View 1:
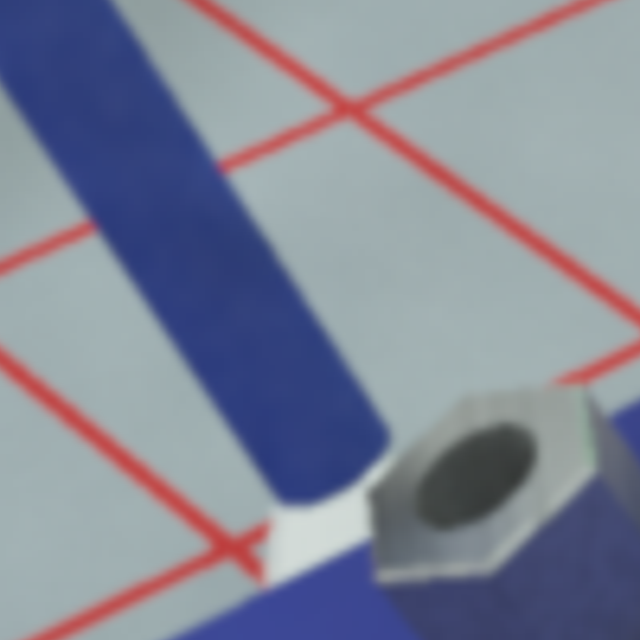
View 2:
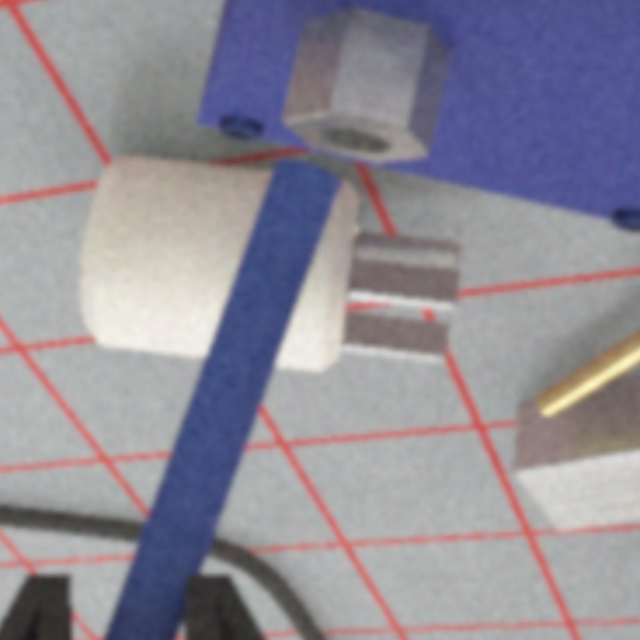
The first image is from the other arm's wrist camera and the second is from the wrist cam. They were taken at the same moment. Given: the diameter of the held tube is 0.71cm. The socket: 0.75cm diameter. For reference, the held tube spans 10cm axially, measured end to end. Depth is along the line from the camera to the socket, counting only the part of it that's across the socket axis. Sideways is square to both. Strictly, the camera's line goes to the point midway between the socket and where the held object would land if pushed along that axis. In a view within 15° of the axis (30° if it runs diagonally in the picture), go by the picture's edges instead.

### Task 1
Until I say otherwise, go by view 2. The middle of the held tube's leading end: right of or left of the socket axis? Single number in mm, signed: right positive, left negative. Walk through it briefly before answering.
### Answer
Tip at (308, 173), socket at (355, 140)
Gap along the axis ≈ 2.5 mm
Pushed straight in, it lands at (313, 149)
Its miss has a component of 38.7 px left
Scale that way ≈ 9.82 px/mm
Offset = 38.7 / 9.82 = 3.9 mm
=> -3.9
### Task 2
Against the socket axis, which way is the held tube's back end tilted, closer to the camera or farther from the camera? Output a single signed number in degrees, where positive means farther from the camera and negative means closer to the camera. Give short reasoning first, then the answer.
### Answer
If it were straight, the held tube would be seen about 76° from end-on
It's seen about 74° from end-on
Its back end leans 76 - 74 = 2° closer to the camera, so its tip points farther from the camera
=> -2
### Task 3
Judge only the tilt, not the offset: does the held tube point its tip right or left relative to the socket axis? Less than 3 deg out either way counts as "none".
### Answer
Right
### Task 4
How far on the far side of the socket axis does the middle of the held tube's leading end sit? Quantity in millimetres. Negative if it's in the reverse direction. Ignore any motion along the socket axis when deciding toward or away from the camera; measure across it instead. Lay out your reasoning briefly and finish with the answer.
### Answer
View 2: tip at (308, 173), socket at (355, 140)
View 1: tip at (333, 464), socket at (475, 476)
Let g be the gap along the axis, d the offset away from view 2's camera, and s the offset to the right in view 2
s ≈ -3.9 mm
In view 2 it looks 4.2 mm out along the axis: 0.96 g + 0.27 d = 4.2
In view 1 it looks -5.6 mm across the axis (right is positive): -0.98 d - 0.19 s = -5.6
Solving: g = 2.6 mm, d = 6.5 mm
=> 6.5
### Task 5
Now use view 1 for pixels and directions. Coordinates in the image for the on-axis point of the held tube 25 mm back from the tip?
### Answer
(85, 87)
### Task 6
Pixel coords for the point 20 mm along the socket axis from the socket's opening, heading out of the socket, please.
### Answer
(276, 206)
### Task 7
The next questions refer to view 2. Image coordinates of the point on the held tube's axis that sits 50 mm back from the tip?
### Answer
(144, 627)
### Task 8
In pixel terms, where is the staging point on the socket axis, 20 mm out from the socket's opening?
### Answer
(312, 333)
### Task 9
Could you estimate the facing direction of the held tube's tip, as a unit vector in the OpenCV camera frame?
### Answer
[0.34, -0.93, 0.10]
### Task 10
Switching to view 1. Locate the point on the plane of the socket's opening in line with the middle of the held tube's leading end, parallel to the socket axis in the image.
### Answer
(357, 497)
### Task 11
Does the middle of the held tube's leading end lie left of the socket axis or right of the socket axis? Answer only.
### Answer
Left
